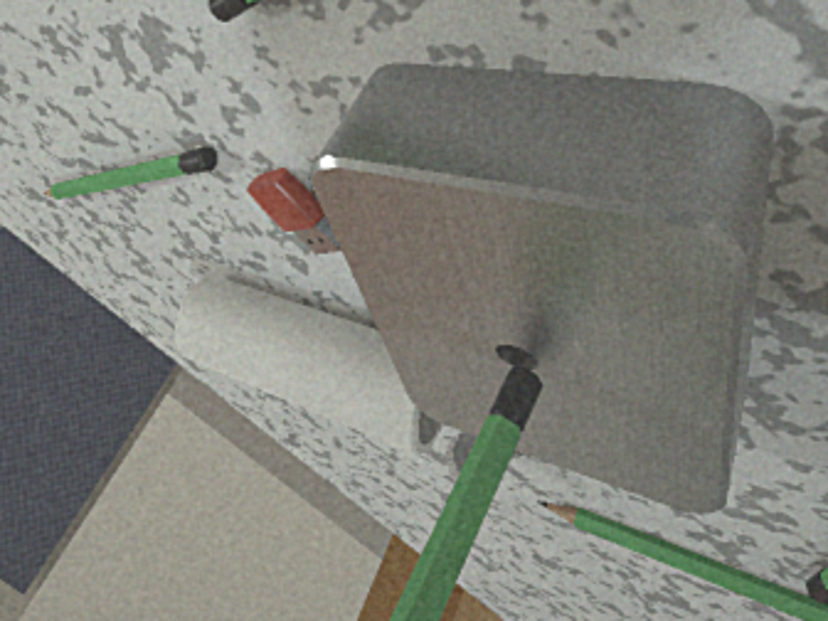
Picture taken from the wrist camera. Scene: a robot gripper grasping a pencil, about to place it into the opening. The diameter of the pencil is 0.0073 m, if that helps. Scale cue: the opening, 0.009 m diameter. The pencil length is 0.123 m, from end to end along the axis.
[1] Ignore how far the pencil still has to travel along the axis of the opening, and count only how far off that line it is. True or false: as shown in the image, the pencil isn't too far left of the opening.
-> True
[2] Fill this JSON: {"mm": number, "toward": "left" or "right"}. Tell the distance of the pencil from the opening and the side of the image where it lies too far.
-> {"mm": 3.2, "toward": "right"}
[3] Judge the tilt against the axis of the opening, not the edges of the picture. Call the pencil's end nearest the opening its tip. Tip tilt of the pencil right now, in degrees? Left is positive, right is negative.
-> -4°
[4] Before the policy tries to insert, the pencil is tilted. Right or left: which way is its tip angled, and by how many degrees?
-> Right, 4 degrees
